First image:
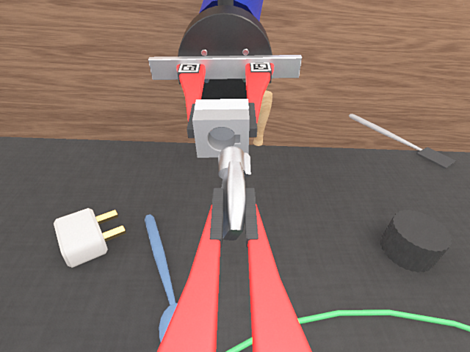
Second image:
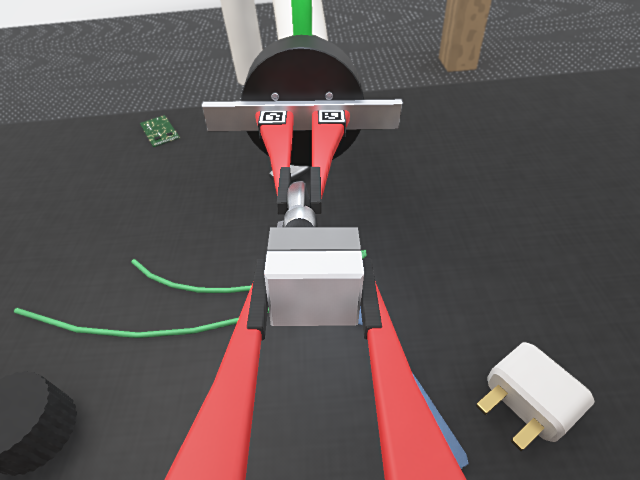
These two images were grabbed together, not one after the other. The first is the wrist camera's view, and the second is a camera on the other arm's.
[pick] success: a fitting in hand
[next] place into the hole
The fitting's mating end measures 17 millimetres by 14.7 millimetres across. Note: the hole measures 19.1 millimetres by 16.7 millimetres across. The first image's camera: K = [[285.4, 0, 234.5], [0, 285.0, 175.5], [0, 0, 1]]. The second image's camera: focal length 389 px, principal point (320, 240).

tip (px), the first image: (231, 153)
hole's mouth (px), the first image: (221, 139)
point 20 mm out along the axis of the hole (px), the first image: (220, 161)
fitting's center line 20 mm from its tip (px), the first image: (232, 185)
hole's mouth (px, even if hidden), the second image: (314, 254)
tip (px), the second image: (299, 232)
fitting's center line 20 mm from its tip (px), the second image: (300, 215)
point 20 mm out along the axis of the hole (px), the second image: (314, 221)
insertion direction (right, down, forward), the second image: [0.01, 0.66, -0.75]
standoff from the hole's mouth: 12.8 mm
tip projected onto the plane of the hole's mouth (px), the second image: (298, 254)
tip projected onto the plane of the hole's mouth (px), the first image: (231, 139)
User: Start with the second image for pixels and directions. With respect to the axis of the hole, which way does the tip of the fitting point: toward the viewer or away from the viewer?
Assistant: toward
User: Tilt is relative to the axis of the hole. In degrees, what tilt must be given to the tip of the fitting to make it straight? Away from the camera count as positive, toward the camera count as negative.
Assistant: +17.5°
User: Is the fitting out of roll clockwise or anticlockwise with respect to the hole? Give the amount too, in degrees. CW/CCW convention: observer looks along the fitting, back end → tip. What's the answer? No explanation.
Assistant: 13.8 degrees clockwise
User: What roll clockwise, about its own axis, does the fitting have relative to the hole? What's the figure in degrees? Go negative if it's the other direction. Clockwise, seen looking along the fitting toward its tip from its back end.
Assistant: 13.8
